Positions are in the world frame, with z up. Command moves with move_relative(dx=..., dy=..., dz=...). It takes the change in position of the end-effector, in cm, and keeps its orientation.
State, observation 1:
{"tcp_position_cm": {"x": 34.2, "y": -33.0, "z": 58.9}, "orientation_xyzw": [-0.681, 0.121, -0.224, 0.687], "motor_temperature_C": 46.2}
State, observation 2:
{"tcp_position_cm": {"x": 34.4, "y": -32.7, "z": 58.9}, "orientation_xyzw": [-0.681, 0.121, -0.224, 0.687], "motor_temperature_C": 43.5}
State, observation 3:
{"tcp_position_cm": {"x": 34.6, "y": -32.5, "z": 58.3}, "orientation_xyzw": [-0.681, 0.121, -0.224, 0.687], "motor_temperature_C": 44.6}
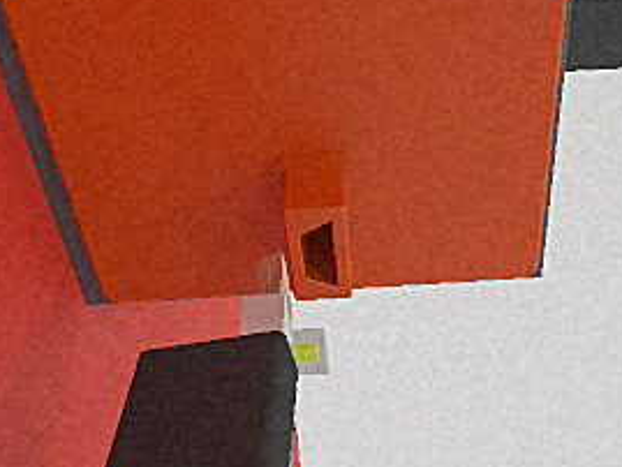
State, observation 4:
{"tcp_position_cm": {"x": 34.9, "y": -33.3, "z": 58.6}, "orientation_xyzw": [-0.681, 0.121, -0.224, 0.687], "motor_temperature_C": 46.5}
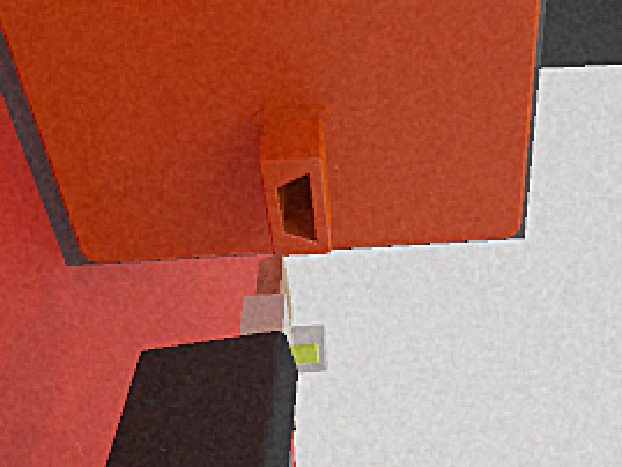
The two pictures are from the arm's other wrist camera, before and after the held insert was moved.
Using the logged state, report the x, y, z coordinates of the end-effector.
{"x": 34.9, "y": -33.3, "z": 58.6}

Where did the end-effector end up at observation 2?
{"x": 34.4, "y": -32.7, "z": 58.9}

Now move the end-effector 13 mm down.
move_relative(dx=0.0, dy=0.0, dz=-1.3)
